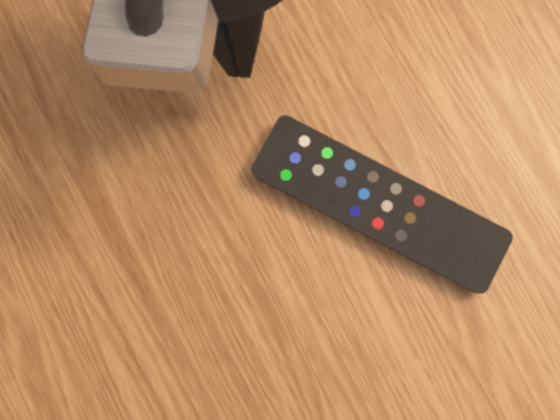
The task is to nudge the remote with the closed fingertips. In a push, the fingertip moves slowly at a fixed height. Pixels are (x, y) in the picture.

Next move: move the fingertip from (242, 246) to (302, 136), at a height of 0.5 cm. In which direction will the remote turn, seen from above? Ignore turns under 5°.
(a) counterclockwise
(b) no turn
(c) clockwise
c
